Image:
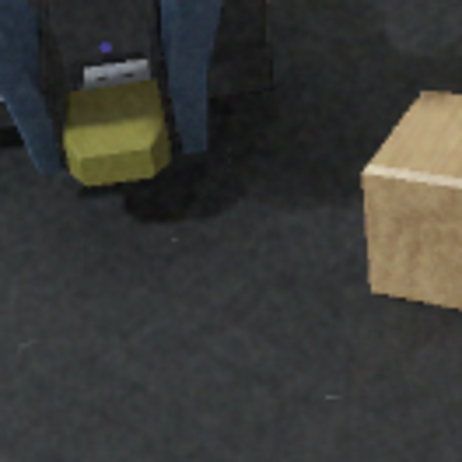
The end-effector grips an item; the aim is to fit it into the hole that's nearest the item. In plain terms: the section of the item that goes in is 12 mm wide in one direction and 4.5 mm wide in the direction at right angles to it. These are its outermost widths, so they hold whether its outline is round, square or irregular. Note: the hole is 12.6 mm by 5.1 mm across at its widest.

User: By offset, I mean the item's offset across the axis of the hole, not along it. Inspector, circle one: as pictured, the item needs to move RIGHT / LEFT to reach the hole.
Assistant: Left
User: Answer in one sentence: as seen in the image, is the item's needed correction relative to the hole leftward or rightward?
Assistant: Its needed correction is leftward.
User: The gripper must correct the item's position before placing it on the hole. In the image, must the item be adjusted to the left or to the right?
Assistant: To the left
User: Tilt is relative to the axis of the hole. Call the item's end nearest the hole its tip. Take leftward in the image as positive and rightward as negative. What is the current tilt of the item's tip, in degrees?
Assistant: -5°
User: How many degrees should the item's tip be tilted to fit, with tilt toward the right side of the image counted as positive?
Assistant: -5°
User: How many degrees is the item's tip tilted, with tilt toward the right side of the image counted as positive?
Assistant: 5°
